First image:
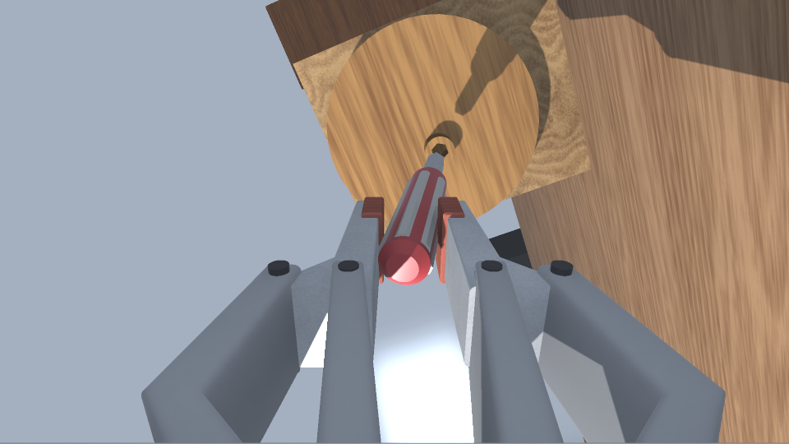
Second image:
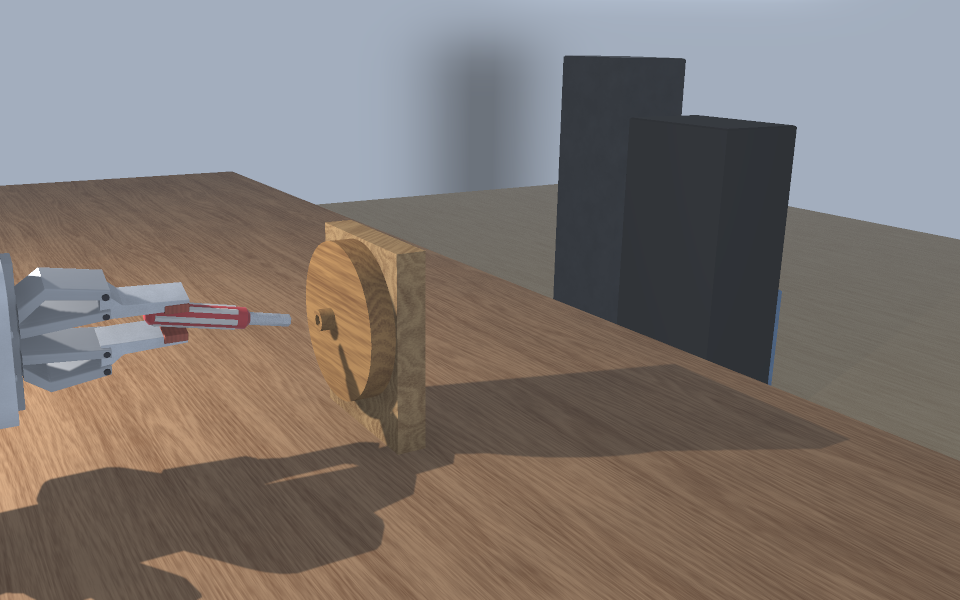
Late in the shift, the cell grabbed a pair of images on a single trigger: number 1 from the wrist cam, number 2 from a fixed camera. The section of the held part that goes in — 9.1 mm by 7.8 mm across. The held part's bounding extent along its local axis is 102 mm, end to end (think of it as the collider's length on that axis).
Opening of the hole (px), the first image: (440, 151)
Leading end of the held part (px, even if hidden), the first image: (436, 160)
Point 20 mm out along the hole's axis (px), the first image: (444, 159)
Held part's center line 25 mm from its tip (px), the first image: (430, 177)
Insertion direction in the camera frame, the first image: [0.00, -0.37, 0.93]
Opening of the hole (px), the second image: (317, 320)
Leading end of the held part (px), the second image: (289, 320)
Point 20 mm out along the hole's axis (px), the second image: (291, 324)
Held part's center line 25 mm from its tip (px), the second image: (256, 318)
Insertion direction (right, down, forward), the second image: [0.85, -0.13, 0.51]
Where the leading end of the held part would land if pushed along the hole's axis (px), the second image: (318, 316)
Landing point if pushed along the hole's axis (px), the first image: (432, 151)

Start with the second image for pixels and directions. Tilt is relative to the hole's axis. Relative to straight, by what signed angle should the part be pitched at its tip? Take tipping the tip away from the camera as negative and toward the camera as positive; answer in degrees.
+3°

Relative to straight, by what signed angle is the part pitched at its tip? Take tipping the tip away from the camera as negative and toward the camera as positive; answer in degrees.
-3°

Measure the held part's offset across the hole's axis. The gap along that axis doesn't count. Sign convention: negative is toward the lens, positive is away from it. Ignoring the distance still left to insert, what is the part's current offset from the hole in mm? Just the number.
-2.8

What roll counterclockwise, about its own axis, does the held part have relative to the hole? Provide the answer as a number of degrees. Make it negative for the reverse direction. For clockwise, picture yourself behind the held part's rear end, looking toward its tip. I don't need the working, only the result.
-21

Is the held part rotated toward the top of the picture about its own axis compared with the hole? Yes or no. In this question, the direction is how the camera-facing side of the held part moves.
No

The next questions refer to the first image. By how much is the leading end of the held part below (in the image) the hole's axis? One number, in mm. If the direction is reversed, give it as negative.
-0.2
